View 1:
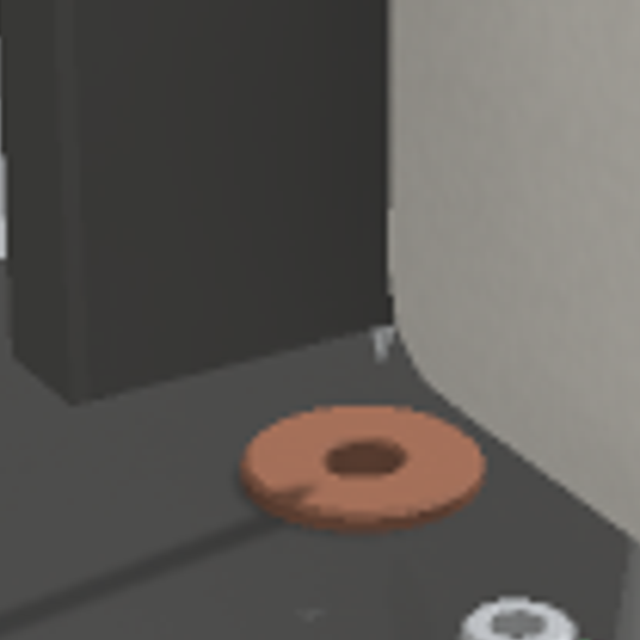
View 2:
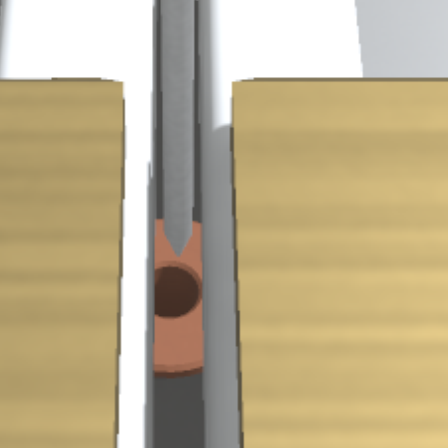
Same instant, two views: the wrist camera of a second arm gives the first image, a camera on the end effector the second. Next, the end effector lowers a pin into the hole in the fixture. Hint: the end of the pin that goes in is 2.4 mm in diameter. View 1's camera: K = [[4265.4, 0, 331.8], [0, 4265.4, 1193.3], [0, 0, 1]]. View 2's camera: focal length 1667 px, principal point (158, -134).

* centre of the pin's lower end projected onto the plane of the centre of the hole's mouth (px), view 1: (381, 460)
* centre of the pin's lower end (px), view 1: (382, 358)
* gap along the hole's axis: 6.9 mm
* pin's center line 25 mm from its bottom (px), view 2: (177, 60)
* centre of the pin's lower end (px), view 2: (178, 254)
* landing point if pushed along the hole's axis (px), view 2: (178, 300)
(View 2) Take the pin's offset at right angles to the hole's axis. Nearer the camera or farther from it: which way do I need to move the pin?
Farther from it.
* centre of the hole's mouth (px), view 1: (362, 456)
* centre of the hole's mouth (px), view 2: (169, 289)
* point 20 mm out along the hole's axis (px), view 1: (362, 154)
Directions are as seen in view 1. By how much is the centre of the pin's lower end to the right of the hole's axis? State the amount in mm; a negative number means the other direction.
1.2
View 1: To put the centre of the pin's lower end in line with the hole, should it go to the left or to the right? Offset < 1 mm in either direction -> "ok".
left
